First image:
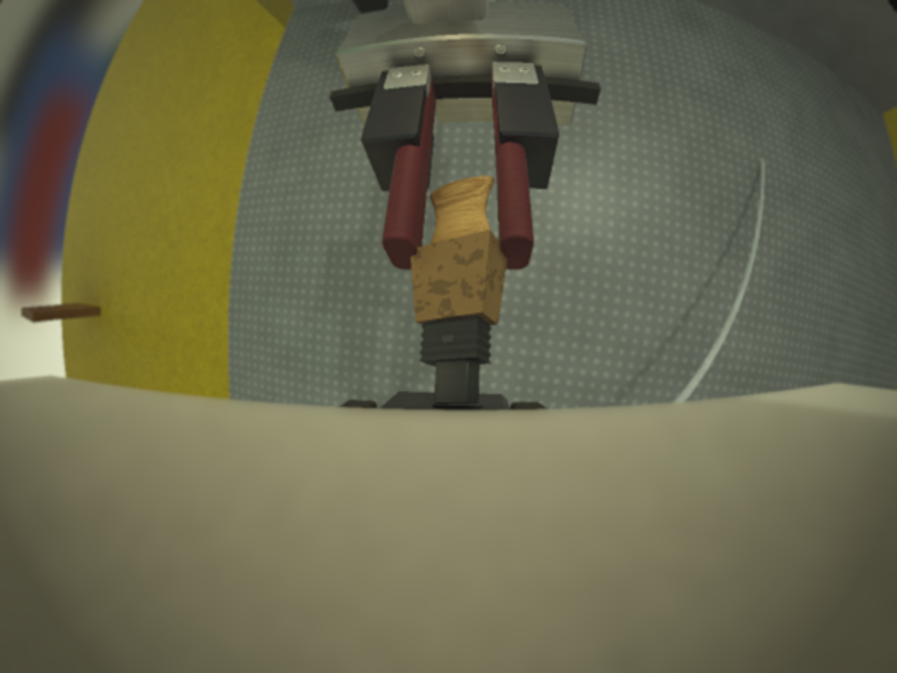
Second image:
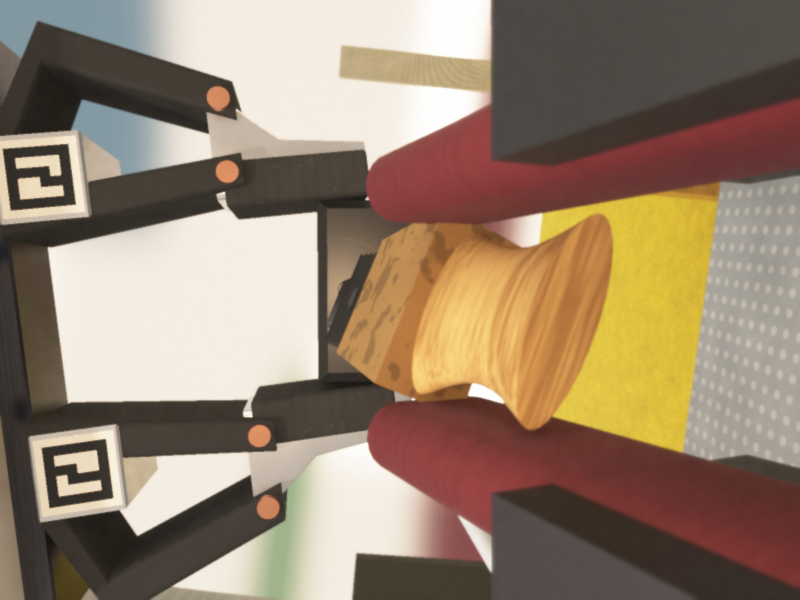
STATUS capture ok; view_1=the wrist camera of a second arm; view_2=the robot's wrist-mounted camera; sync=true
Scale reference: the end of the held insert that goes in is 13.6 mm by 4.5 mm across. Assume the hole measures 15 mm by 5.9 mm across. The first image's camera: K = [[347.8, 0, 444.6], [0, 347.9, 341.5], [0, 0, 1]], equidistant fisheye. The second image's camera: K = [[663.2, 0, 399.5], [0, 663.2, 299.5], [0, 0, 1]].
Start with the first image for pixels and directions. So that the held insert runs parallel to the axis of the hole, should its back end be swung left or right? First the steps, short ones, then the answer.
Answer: Leading end at (453, 403)
50 mm back along its center line: (459, 242)
If it were straight, that would be at (454, 221)
The difference has a component of 5.4 px right
At about 3.39 px/mm, that's 5.4 / 3.39 = 1.6 mm
Its back end leans asin(1.6 / 50) = 2° that way, so its leading end points left
Final answer: left

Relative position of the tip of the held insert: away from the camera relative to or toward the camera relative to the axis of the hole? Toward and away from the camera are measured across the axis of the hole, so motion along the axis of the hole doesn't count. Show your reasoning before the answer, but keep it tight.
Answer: Leading end at (453, 403), hole at (456, 407)
Gap along the axis ≈ 1.8 mm
Pushed straight in, it lands at (453, 409)
Its miss has a component of 1.6 px toward the camera
Scale that way ≈ 0.95 px/mm
Offset = 1.6 / 0.95 = 1.7 mm
Final answer: toward

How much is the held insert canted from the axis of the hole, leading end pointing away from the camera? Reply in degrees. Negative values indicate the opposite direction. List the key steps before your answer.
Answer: If it were straight, the held insert would be seen about 75° from end-on
It's seen about 95° from end-on
Its back end leans 95 - 75 = 20° away from the camera, so its leading end points toward the camera
Final answer: -20

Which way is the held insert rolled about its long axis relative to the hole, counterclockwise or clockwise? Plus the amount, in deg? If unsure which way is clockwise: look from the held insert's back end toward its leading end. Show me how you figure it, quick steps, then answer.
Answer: Across its leading end, its midline runs from (433, 403) to (474, 402)
Matched to the hole, that would run from (430, 402) to (476, 403)
So it's rolled about 24° clockwise
Final answer: clockwise, 24°
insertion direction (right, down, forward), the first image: [0.00, 1.00, 0.08]
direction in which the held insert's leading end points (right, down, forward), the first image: [-0.05, 0.97, -0.25]
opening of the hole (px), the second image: (352, 309)
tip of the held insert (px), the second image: (343, 305)
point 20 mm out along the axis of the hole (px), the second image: (353, 311)
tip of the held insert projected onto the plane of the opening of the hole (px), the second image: (343, 305)

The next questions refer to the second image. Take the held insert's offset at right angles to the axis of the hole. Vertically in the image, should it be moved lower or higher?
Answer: Lower

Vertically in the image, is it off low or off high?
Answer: High
